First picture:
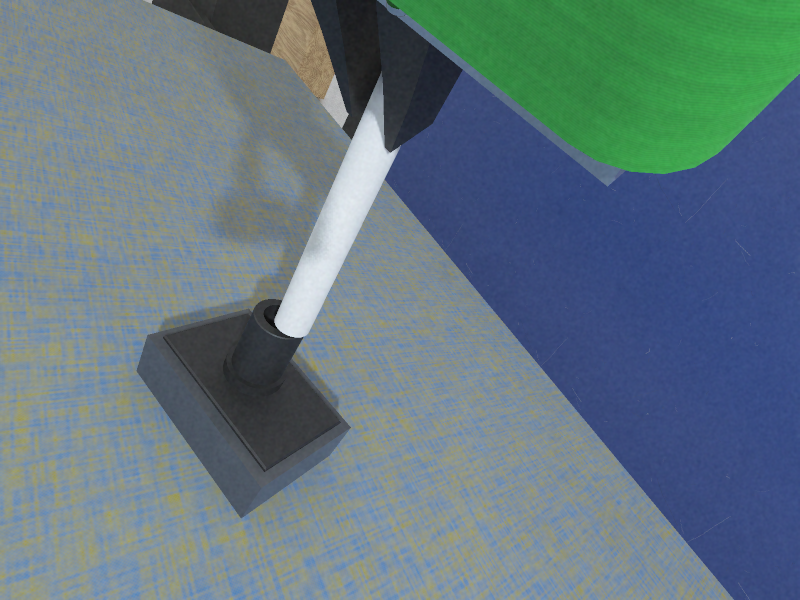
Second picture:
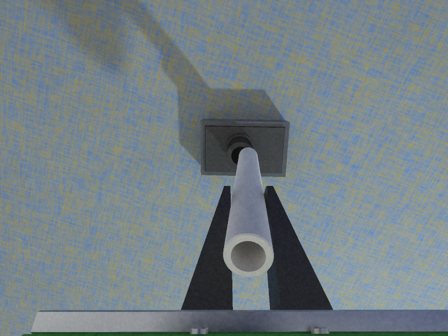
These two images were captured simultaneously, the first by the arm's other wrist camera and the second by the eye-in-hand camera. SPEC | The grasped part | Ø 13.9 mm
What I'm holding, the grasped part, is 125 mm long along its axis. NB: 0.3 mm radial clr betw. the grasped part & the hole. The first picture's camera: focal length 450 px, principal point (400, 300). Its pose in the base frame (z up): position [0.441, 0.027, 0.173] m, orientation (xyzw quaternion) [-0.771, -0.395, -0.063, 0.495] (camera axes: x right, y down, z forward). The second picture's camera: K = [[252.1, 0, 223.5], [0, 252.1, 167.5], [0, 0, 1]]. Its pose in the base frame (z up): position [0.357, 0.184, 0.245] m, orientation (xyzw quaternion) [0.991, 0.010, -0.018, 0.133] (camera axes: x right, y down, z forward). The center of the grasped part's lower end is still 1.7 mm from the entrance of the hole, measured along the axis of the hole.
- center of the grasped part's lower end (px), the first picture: (292, 324)
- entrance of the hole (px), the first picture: (281, 317)
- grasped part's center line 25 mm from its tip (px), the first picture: (315, 273)
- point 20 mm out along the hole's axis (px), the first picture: (301, 280)
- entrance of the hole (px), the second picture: (240, 155)
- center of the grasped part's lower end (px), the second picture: (248, 156)
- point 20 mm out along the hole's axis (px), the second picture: (241, 162)
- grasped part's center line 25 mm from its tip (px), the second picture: (248, 164)
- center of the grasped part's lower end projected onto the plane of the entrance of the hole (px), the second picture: (248, 156)
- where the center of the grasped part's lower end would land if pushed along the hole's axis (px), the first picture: (290, 327)
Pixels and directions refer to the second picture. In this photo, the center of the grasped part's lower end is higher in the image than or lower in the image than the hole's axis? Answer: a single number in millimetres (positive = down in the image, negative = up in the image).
0.0
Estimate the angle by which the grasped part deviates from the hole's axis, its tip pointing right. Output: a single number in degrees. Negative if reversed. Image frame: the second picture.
3
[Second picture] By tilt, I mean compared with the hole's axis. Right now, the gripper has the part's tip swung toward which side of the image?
Right
